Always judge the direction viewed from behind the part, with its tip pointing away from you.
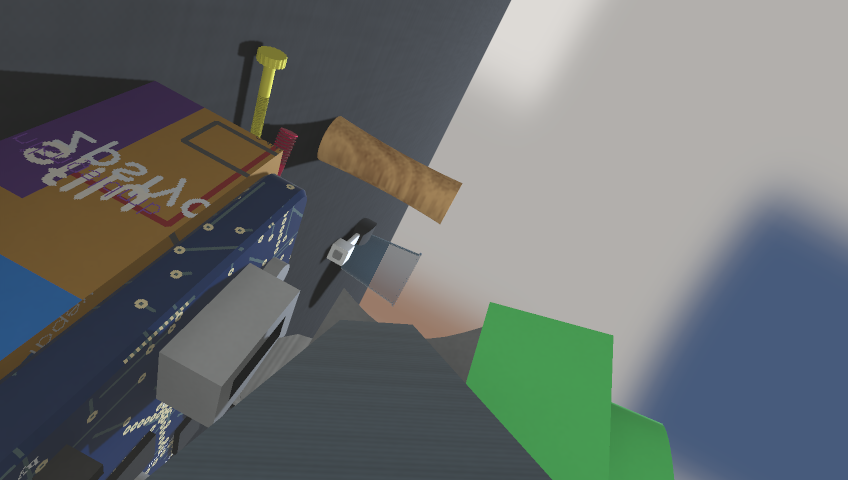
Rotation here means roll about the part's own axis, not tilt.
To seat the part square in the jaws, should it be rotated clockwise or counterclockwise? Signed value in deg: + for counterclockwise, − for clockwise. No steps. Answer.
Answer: -10.2

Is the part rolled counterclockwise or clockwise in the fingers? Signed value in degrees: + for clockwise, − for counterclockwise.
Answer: -10.2
